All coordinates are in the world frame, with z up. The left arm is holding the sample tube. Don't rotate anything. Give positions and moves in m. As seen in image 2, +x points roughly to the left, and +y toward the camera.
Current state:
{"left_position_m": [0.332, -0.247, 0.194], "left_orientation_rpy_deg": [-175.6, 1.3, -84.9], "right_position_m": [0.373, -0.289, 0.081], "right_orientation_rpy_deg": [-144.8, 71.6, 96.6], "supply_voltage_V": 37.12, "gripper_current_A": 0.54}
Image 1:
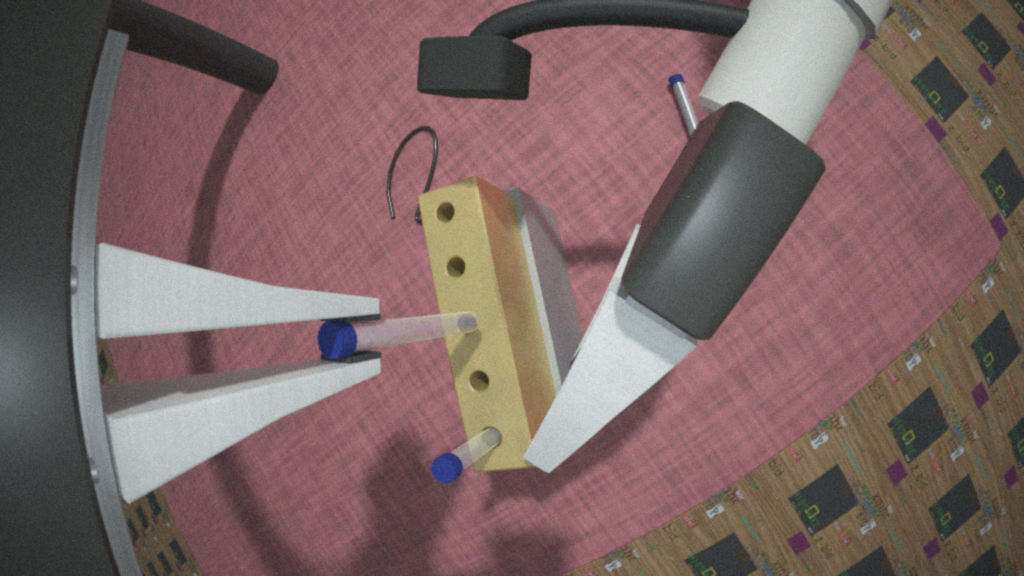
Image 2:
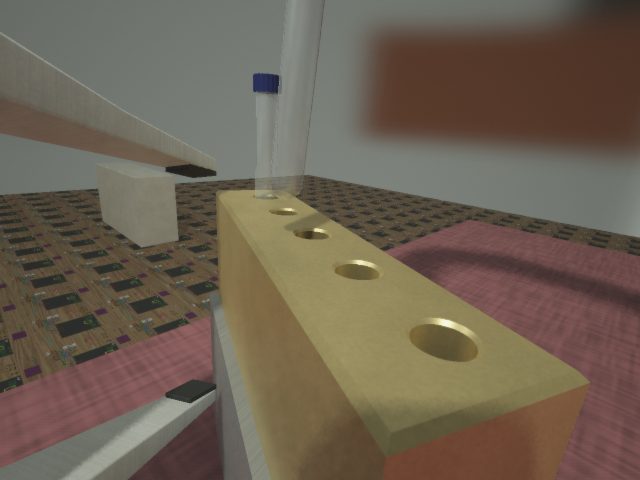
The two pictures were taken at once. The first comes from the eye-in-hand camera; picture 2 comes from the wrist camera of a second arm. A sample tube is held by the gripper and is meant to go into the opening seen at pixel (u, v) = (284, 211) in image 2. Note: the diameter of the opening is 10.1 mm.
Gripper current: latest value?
0.54 A
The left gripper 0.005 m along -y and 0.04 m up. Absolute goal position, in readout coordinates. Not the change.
[0.332, -0.252, 0.234]
